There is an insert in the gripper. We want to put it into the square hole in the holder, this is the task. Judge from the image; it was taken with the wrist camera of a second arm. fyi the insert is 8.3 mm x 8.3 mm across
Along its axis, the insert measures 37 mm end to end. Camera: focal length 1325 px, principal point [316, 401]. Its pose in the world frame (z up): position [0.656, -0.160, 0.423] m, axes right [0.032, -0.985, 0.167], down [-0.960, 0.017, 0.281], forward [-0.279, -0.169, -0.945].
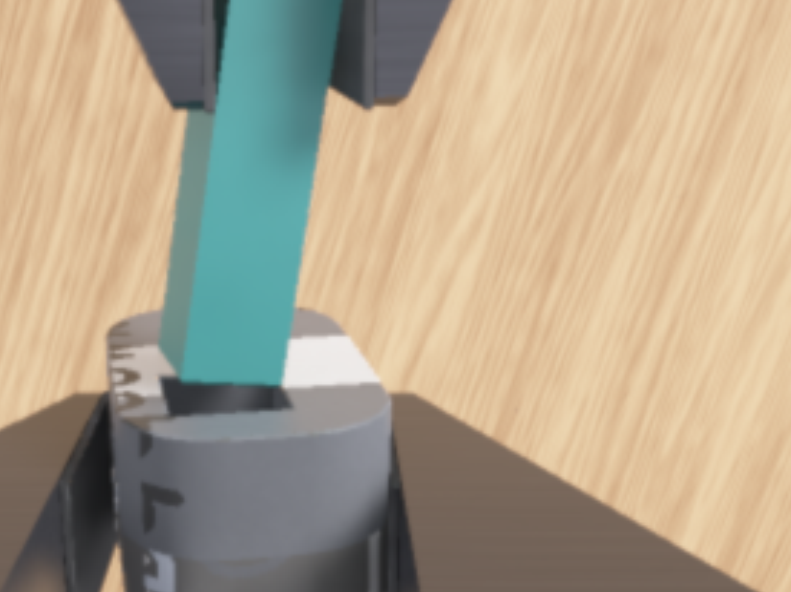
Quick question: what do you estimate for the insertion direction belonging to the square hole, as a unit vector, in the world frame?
[-1.00, -0.04, -0.06]
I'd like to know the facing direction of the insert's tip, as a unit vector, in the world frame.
[-0.99, 0.11, -0.05]
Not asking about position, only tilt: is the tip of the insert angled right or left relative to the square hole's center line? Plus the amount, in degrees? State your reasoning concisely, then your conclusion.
Tip at [218, 370]
20 mm back along its center line: [252, 120]
If it were straight, that would be at [212, 118]
The difference has a component of 40.4 px right
At about 13.26 px/mm, that's 40.4 / 13.26 = 3.0 mm
Its tail end leans asin(3.0 / 20) = 9° that way, so its tip points left
Final answer: Left, 9°
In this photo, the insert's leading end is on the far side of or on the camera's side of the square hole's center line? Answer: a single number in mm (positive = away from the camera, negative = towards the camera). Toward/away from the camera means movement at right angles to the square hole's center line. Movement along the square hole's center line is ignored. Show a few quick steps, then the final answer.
Tip at [218, 370], square hole at [223, 391]
Gap along the axis ≈ 1.0 mm
Pushed straight in, it lands at [218, 382]
Its miss has a component of 9.6 px away from the camera
Scale that way ≈ 4.18 px/mm
Offset = 9.6 / 4.18 = 2.3 mm
Final answer: 2.3
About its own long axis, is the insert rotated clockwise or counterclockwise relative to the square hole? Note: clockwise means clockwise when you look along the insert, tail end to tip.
Counterclockwise
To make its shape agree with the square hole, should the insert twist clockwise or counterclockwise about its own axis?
Clockwise
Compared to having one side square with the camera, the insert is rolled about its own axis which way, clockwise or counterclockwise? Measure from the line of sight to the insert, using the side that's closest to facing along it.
Counterclockwise
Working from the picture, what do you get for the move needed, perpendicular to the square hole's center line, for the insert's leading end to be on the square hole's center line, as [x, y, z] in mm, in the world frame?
[-0.1, -0.2, 2.3]
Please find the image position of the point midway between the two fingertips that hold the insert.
[273, 97]
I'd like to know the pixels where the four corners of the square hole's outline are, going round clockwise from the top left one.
[159, 376], [273, 369], [292, 408], [169, 416]
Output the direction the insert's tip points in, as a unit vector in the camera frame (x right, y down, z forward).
[-0.15, 0.94, 0.30]
